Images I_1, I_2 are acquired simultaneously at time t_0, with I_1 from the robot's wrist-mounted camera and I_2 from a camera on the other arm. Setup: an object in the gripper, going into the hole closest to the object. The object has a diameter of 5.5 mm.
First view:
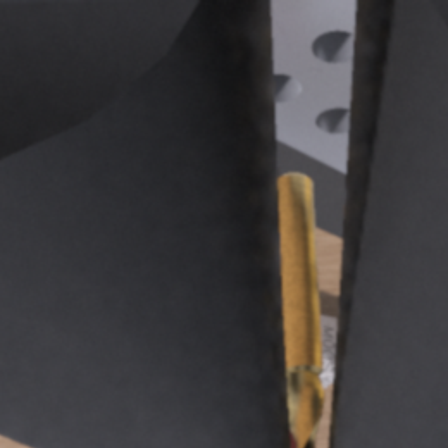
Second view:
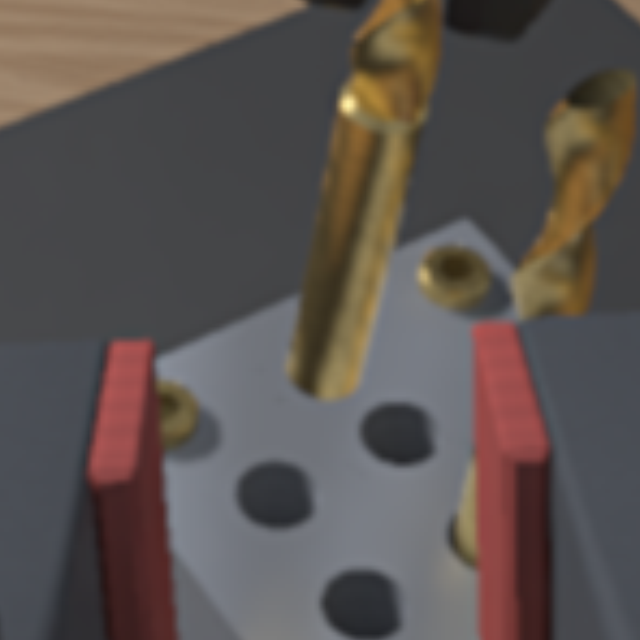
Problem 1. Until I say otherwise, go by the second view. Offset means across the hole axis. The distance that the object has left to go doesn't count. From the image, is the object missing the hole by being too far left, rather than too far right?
No
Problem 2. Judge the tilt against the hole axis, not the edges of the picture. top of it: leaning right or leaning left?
right
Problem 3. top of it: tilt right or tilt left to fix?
left
